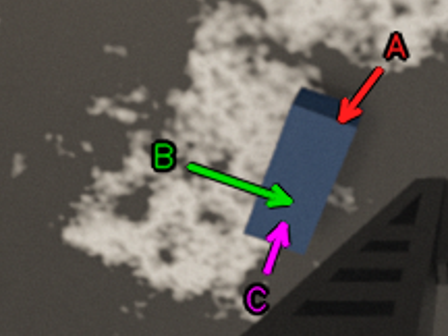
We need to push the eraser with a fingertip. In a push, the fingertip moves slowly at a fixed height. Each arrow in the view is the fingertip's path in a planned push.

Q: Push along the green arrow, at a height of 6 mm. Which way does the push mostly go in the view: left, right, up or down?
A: right

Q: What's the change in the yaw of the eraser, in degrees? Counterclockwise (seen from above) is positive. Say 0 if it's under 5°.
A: 34
